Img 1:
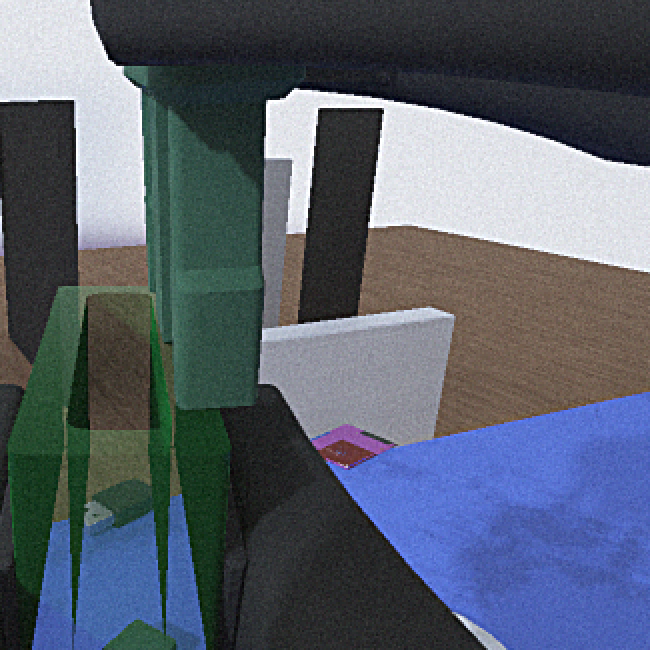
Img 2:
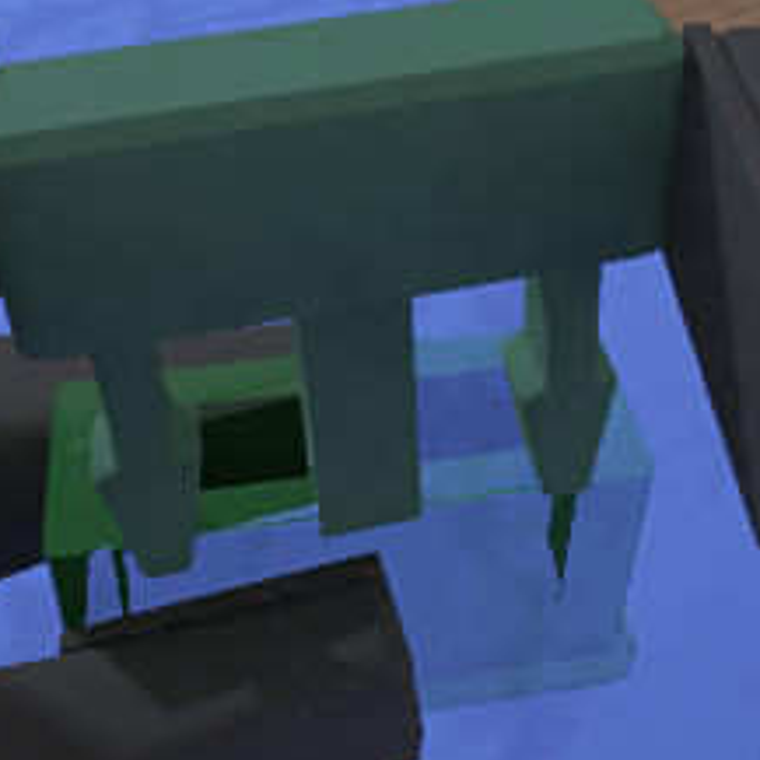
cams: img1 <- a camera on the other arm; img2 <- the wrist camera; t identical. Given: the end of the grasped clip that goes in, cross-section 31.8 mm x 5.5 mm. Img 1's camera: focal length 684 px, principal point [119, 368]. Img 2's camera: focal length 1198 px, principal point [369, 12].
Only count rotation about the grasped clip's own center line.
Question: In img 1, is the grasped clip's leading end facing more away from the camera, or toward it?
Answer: away

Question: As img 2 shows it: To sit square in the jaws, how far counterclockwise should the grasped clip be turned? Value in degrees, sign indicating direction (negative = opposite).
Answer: -9
